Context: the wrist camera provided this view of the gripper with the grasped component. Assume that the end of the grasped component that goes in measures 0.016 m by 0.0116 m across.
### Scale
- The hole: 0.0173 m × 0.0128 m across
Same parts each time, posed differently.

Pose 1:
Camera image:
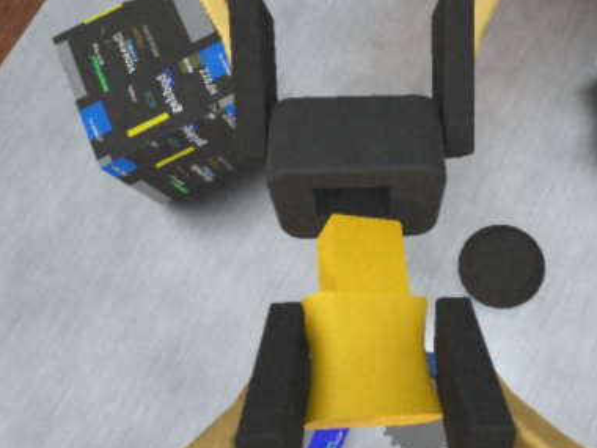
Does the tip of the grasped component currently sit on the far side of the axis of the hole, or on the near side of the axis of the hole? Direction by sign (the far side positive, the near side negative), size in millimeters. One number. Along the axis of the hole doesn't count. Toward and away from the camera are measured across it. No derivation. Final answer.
1.7

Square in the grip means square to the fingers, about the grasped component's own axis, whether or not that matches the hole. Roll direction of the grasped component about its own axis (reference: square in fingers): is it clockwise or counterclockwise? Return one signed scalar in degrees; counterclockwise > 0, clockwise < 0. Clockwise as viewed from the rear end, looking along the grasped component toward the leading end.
-21.3

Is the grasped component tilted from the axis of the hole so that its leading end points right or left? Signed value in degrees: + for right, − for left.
-3.4

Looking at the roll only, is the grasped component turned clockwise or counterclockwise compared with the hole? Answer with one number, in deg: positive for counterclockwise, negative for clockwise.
-21.3

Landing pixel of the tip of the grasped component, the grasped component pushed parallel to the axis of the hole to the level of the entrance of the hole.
(357,206)

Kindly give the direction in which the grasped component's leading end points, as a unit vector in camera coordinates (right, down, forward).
[-0.09, -0.90, 0.42]

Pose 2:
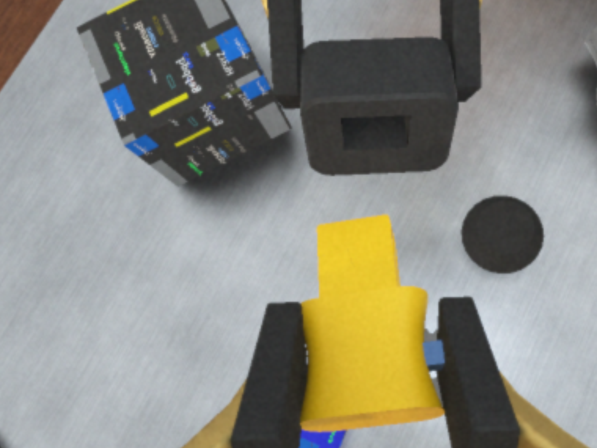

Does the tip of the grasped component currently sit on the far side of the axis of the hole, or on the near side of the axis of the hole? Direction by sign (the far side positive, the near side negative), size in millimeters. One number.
-2.1

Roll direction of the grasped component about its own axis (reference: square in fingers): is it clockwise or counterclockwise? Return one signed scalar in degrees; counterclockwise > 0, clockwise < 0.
9.0

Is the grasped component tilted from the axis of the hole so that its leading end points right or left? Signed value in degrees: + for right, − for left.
-1.4

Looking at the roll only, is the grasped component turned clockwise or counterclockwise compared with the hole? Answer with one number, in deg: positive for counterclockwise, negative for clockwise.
9.0

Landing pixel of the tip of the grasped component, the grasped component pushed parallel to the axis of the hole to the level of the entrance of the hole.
(352,129)

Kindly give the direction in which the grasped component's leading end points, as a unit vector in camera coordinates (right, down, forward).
[-0.08, -0.87, 0.48]

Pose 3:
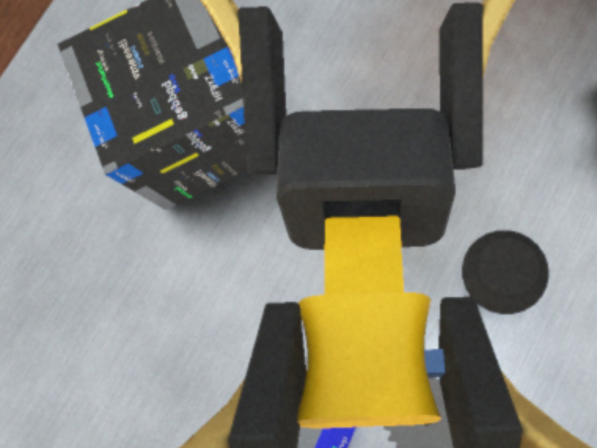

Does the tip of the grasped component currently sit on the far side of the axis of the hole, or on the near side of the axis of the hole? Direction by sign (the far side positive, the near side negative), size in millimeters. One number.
0.0

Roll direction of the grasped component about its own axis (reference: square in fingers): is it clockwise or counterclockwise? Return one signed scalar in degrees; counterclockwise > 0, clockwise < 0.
0.0

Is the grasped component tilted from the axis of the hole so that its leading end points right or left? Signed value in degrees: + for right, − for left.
0.0

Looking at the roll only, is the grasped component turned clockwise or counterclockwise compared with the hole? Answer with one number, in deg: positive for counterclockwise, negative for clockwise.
0.0

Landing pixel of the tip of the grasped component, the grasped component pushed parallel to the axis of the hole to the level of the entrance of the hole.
(362,215)

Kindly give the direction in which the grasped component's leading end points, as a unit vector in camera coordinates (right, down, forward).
[-0.04, -0.90, 0.43]

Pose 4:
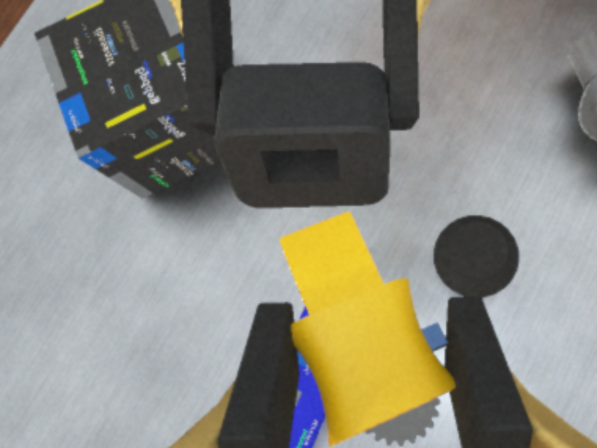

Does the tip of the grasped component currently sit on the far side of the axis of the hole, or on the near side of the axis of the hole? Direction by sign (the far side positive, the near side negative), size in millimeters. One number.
0.3

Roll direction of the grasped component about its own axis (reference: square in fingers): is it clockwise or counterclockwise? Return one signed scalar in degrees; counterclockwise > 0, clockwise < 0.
-1.3

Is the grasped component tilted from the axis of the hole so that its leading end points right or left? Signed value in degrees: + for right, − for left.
-22.4

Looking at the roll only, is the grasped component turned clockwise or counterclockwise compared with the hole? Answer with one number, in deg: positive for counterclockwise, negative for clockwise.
0.0

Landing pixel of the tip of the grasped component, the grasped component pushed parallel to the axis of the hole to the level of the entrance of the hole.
(317,168)

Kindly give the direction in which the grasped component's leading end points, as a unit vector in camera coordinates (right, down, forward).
[-0.41, -0.86, 0.31]

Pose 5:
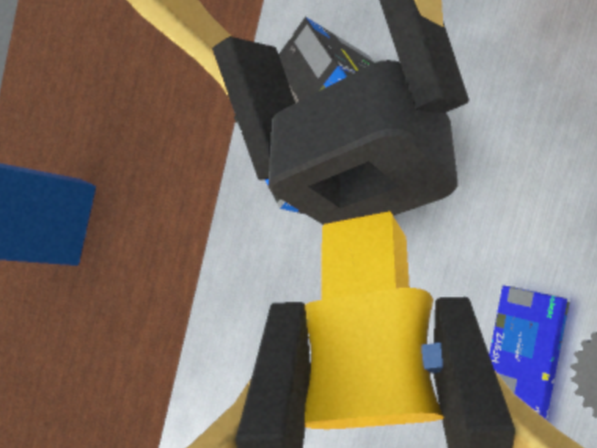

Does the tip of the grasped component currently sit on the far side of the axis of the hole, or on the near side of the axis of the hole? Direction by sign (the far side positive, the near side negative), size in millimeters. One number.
-0.2

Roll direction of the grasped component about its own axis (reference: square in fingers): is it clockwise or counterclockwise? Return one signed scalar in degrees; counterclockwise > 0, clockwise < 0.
18.9

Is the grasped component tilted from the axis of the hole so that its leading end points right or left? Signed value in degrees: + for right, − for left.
0.0

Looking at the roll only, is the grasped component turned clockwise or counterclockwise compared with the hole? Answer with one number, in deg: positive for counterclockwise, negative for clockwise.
-14.6

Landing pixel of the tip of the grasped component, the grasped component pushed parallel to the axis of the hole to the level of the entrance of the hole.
(363,185)

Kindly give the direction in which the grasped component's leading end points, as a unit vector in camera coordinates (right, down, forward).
[-0.04, -0.90, 0.43]

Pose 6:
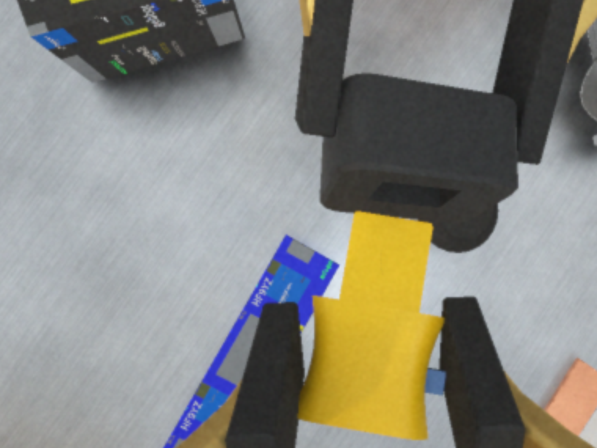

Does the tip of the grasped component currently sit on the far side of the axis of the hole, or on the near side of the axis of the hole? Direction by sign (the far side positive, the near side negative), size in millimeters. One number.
-1.4

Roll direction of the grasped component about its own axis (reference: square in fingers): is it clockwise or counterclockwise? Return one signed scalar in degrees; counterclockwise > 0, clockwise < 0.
1.0

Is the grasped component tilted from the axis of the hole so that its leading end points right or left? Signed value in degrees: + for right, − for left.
8.3

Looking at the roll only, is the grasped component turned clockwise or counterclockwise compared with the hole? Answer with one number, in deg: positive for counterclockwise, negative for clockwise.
14.3

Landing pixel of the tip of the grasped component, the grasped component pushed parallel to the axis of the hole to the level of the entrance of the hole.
(393,193)

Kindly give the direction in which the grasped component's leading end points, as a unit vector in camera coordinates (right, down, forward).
[0.17, -0.98, 0.13]

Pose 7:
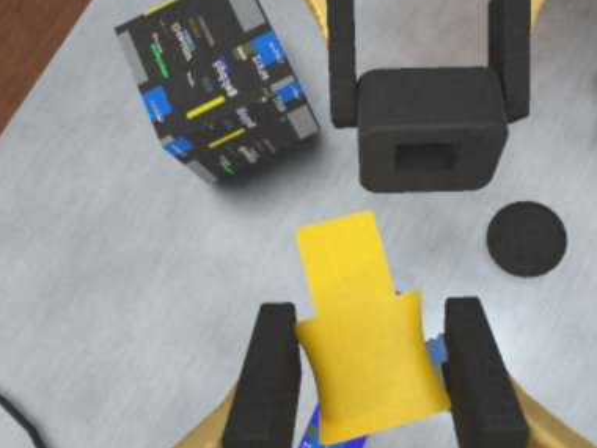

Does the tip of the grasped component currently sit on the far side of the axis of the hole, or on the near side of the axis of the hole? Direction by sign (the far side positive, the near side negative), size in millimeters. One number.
-20.3

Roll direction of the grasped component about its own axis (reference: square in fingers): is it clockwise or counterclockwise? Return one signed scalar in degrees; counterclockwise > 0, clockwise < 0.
-2.0

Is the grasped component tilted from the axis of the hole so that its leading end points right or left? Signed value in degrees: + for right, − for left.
-12.6

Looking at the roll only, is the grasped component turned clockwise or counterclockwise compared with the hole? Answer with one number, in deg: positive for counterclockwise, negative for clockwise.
0.0

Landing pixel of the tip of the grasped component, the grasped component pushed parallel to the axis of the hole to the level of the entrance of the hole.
(333,112)

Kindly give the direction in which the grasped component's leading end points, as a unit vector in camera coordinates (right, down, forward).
[-0.26, -0.95, 0.14]

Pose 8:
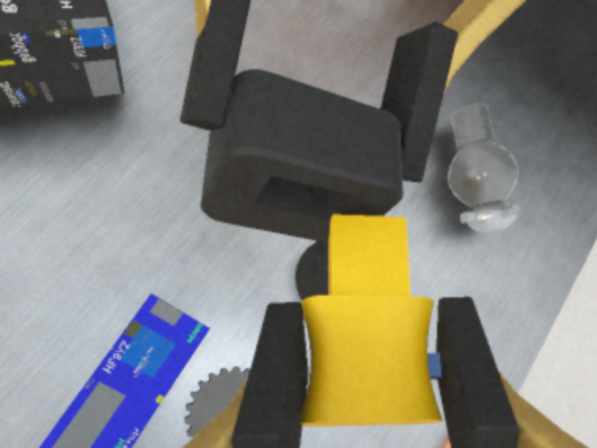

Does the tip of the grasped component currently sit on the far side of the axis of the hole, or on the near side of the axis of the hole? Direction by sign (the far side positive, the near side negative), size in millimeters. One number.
5.3

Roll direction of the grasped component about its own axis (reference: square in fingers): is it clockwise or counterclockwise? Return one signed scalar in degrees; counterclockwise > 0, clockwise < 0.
-7.4

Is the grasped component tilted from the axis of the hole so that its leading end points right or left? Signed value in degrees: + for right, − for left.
-0.4

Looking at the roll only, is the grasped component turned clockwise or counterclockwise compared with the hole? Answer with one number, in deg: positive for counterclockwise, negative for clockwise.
20.4

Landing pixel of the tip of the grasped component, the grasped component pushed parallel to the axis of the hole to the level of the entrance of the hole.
(365,212)

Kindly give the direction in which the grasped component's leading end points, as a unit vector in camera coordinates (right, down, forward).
[-0.03, -0.93, 0.37]
